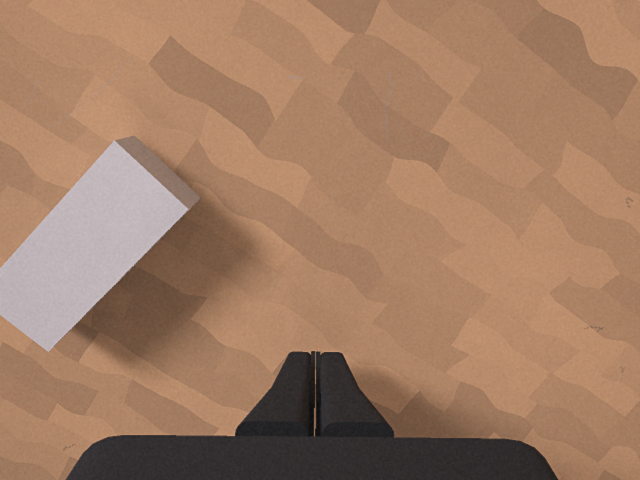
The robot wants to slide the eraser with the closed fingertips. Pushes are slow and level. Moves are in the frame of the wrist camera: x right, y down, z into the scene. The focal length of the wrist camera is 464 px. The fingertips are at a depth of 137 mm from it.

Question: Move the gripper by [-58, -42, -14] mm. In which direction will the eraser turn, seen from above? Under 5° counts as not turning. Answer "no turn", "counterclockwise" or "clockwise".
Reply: counterclockwise
